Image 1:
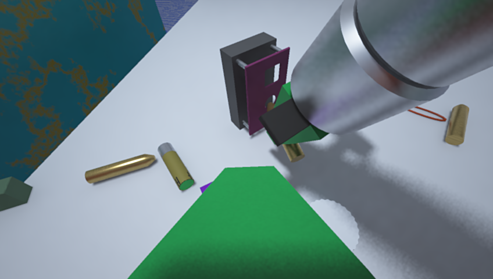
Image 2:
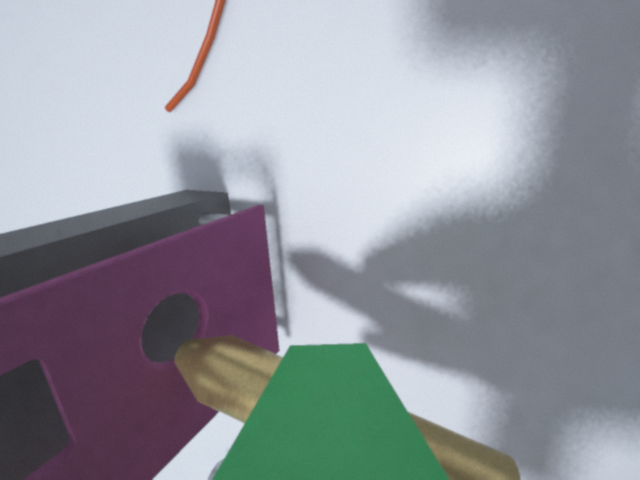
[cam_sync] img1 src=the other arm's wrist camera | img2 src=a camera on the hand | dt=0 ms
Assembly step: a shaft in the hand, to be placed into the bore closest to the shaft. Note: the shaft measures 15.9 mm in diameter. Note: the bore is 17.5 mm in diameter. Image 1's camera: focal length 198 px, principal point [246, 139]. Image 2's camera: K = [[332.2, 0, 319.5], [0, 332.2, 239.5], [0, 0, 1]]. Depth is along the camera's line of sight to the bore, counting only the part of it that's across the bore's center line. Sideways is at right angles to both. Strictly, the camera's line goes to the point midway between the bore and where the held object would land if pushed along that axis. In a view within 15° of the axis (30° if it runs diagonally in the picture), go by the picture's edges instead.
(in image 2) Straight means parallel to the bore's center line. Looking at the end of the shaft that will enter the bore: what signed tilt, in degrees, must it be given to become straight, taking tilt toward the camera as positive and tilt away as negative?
-20.0°
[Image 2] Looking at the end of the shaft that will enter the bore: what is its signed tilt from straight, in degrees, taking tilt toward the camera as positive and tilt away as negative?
20.0°
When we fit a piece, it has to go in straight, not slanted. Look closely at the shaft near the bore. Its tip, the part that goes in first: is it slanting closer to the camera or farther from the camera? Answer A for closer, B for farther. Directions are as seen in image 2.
A
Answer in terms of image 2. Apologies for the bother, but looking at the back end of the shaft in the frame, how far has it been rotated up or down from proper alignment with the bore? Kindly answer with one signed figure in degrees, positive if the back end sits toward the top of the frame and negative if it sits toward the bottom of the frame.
-2.7°
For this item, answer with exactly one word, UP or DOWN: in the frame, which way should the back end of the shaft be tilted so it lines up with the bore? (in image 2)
UP
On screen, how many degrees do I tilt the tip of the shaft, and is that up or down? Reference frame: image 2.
2.7°, down
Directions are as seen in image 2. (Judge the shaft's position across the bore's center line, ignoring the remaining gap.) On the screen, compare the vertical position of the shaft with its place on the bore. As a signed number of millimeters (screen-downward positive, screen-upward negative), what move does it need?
-4.3 mm
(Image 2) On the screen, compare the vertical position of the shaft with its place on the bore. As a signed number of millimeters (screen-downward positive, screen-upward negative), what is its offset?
+4.3 mm
